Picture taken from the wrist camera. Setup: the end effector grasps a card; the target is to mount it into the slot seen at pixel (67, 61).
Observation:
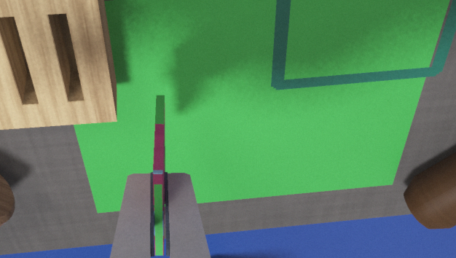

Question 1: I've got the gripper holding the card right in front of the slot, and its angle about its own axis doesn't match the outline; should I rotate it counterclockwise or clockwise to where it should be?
Rotate it 3° counterclockwise.
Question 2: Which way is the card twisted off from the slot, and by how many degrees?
Clockwise, 3°
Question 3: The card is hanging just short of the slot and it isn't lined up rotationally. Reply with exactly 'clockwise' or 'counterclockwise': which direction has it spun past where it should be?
clockwise
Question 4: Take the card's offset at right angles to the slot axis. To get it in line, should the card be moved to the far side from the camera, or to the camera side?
To the camera side, 19.9 mm.
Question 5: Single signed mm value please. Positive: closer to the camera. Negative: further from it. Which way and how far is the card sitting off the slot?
-19.9
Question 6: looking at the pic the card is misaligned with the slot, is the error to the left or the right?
to the right
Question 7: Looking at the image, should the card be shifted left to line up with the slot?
Yes
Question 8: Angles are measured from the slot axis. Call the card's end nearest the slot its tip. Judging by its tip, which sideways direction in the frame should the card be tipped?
Left
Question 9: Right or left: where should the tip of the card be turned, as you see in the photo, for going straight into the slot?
left
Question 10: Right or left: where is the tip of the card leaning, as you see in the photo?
right
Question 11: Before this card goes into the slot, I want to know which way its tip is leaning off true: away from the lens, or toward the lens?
Away from the lens
